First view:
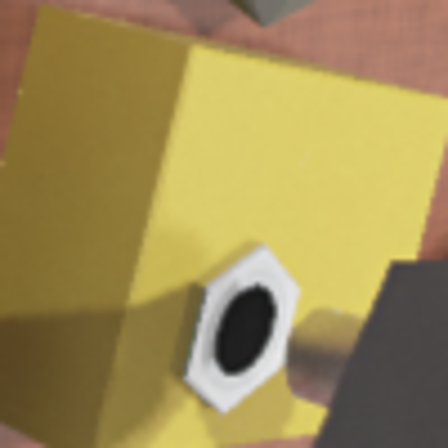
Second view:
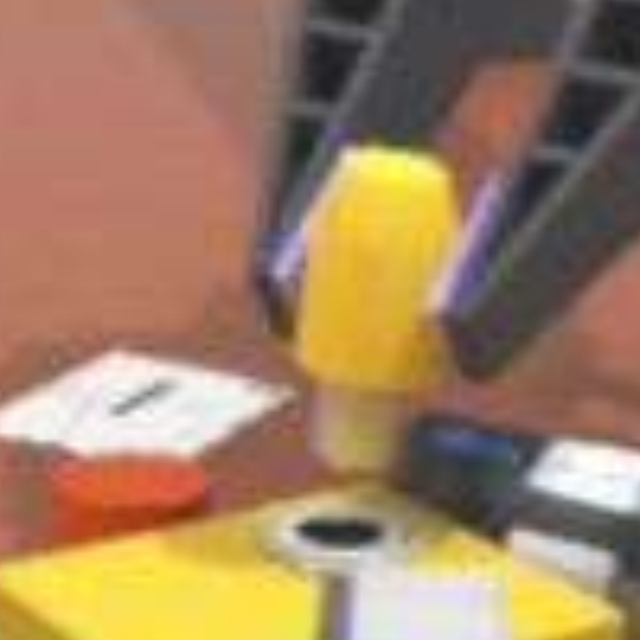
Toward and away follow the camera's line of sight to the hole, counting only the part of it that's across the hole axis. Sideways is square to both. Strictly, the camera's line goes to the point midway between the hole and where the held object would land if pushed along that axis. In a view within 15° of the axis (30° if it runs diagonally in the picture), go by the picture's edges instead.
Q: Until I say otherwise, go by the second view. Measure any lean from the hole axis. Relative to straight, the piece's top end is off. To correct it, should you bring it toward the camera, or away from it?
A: away

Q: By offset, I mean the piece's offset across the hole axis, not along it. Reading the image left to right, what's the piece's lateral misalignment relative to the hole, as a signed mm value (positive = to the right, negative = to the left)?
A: +1.3 mm

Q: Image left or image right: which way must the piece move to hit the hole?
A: Image left

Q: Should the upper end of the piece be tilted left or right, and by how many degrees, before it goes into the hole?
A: Left, 4 degrees

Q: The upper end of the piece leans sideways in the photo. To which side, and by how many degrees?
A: Right, 4°

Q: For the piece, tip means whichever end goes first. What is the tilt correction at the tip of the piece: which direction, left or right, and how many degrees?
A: Right, 4°
